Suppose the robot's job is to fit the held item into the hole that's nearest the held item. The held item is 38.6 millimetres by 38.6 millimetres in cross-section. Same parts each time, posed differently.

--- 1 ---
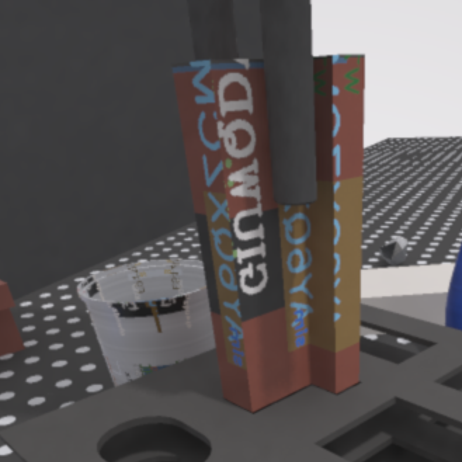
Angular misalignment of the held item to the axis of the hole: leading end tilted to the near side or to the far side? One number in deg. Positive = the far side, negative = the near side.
0

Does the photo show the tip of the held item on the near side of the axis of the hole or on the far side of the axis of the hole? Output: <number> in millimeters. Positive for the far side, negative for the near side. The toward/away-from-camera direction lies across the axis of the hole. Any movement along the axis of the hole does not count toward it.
0.1

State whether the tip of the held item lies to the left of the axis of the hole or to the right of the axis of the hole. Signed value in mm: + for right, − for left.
-0.4

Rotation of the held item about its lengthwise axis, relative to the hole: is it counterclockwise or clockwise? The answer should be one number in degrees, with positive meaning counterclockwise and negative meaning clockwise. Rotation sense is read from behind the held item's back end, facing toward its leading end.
0

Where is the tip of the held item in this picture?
[280, 384]

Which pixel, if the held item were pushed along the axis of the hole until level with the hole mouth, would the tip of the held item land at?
[280, 385]

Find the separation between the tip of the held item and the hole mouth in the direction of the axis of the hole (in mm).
0.2

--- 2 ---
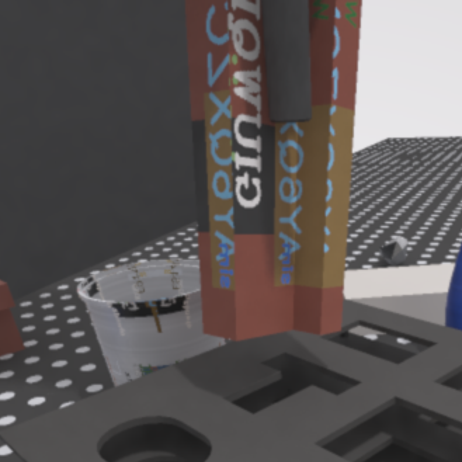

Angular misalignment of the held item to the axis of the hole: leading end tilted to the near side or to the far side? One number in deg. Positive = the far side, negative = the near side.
-10

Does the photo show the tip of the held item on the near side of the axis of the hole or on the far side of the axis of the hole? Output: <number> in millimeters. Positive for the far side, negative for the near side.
6.7

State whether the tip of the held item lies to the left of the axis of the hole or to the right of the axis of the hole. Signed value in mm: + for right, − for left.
-5.3

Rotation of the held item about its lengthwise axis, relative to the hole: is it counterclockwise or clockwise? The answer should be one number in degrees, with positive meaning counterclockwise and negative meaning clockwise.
7

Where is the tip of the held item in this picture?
[261, 329]

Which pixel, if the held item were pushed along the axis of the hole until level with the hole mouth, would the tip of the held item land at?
[266, 377]

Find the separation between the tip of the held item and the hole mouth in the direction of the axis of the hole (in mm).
17.8

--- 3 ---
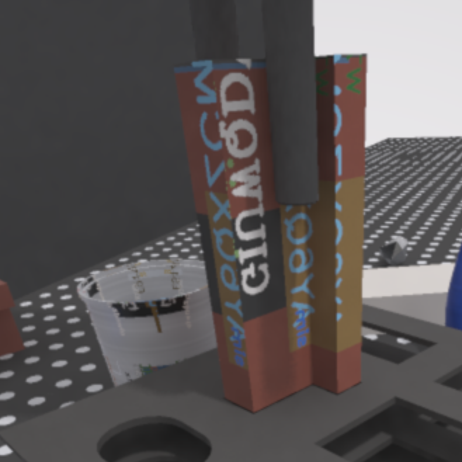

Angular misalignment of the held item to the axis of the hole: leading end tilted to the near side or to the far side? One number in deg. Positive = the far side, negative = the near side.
0

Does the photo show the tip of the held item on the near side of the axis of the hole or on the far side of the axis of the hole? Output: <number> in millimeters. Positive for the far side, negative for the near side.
0.0

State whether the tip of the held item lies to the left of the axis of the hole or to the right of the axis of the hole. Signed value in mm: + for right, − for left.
0.1

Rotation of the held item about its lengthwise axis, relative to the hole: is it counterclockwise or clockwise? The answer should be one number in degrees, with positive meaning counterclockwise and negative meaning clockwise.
0

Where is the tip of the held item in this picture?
[282, 384]

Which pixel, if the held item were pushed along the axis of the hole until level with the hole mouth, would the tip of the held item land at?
[282, 385]

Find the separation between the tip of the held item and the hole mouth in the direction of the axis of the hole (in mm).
0.2

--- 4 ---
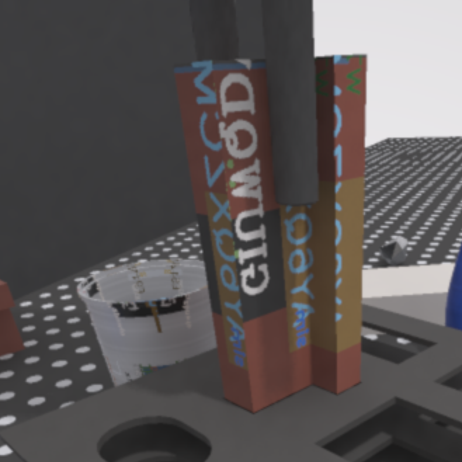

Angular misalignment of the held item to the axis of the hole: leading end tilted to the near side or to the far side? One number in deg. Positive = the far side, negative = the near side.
0

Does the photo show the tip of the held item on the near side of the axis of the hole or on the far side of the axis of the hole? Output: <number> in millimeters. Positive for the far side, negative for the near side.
0.0

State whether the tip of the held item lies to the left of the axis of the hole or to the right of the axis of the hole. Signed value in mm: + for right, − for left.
0.0

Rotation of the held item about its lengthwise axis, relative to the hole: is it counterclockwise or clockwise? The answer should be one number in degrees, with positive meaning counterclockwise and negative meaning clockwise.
0

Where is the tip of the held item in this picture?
[281, 384]

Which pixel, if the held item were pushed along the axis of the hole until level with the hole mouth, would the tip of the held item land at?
[281, 385]

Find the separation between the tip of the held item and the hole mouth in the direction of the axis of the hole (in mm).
0.1

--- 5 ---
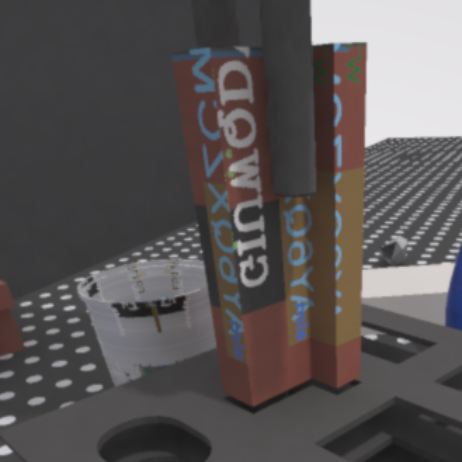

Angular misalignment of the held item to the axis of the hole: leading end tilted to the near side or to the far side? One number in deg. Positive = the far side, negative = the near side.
0

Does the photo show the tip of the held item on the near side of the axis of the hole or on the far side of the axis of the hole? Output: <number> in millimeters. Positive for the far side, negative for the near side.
-0.1

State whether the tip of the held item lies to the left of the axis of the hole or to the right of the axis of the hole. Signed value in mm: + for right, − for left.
-0.1

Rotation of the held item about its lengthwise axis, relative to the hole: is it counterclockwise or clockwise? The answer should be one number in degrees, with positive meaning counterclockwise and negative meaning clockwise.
0

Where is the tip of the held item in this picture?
[281, 379]

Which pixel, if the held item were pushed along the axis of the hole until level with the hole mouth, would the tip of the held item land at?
[281, 385]

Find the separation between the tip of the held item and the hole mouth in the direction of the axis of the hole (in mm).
2.3

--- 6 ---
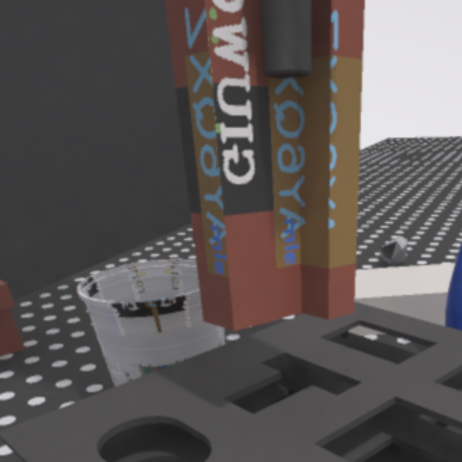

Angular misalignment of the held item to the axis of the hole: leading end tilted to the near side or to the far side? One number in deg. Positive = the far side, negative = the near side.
-5

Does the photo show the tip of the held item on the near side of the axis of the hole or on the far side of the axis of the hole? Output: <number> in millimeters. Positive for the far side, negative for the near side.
-2.3

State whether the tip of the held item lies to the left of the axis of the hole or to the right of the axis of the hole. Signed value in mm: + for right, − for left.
-2.7

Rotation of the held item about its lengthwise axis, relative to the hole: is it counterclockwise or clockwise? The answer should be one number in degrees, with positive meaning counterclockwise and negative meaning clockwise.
0

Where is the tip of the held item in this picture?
[267, 313]

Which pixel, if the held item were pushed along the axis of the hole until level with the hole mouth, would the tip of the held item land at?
[274, 388]

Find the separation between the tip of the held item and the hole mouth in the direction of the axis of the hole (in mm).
26.1

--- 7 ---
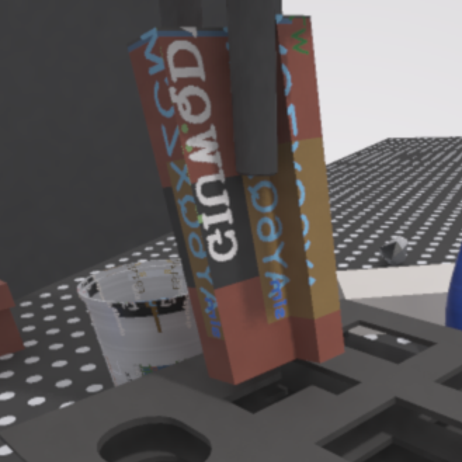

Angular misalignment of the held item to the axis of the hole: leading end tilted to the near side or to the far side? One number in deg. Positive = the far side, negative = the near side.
-6

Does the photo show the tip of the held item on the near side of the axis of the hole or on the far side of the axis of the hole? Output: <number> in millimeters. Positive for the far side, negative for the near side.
5.0

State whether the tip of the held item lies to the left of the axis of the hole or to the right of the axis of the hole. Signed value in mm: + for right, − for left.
-4.7

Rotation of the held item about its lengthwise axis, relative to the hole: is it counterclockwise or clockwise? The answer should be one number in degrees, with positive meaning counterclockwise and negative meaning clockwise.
-1

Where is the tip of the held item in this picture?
[266, 361]

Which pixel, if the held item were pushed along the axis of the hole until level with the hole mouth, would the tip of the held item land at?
[268, 379]

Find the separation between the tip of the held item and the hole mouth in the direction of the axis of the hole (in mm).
6.8

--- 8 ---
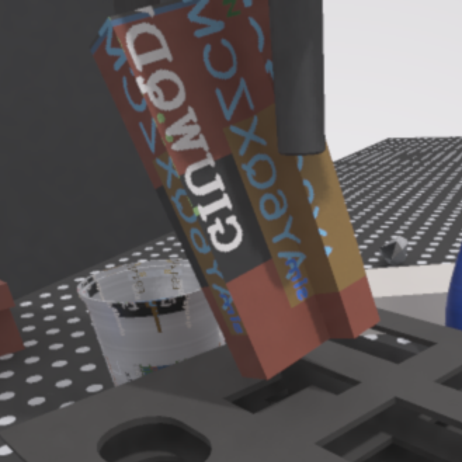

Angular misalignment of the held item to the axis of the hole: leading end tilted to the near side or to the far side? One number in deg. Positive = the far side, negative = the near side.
-6

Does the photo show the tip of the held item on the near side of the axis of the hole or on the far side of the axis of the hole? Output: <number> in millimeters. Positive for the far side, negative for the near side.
-4.5

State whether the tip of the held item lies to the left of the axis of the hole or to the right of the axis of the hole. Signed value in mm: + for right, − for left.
6.6

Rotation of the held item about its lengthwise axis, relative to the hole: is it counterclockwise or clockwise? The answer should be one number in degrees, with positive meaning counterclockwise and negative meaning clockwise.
-3

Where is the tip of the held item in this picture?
[299, 349]

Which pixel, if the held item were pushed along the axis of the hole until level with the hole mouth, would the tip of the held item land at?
[301, 389]

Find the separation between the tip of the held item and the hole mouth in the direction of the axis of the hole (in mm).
14.7
